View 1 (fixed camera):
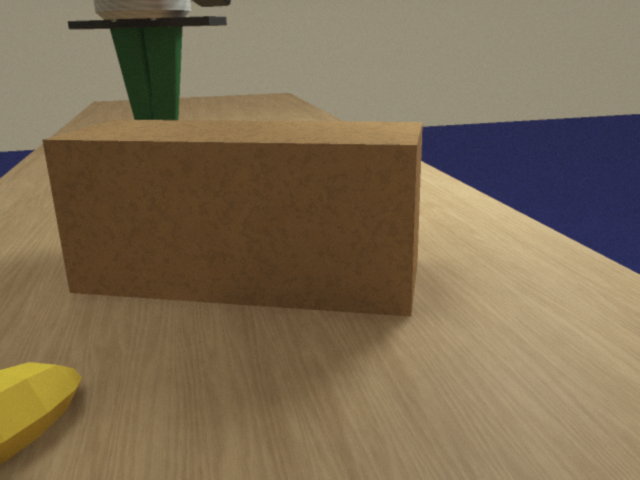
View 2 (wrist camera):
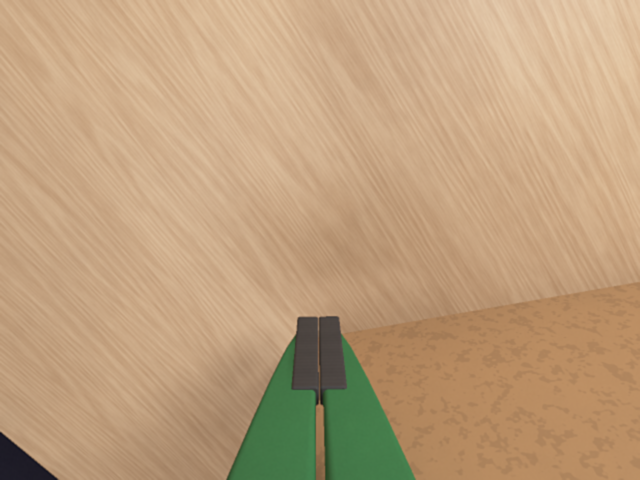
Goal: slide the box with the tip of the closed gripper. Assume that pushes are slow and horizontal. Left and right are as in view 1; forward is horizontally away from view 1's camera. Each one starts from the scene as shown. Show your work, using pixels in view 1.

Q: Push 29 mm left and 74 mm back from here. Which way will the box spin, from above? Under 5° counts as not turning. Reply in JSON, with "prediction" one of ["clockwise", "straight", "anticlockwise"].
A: Center of mass: (246, 207)
Path: (164, 190) to (93, 219)
Looking along the push, its line passes 103 mm right of the center of mass.
Pushing on the right turns it counterclockwise.
Answer: {"prediction": "anticlockwise"}

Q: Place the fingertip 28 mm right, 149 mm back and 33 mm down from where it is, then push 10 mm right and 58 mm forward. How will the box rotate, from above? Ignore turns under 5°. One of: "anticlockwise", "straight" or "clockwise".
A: Center of mass: (246, 207)
Path: (155, 311) to (192, 272)
Looking along the push, its line passes 37 mm left of the center of mass.
Pushing on the left turns it clockwise.
Answer: clockwise

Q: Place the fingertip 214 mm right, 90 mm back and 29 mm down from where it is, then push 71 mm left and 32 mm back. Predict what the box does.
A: Center of mass: (246, 207)
Path: (456, 260) to (352, 281)
Looking along the push, its line passes 59 mm left of the center of mass.
Pushing on the left turns it clockwise.
Answer: It slides, and turns clockwise by about 15° (seen from above).

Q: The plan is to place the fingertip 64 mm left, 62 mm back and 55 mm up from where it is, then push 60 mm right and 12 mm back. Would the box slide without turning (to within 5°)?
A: Center of mass: (246, 207)
Path: (37, 136) to (121, 137)
Looking along the push, its line passes 2 mm right of the center of mass.
That leaves almost no lever to turn it.
Answer: Yes
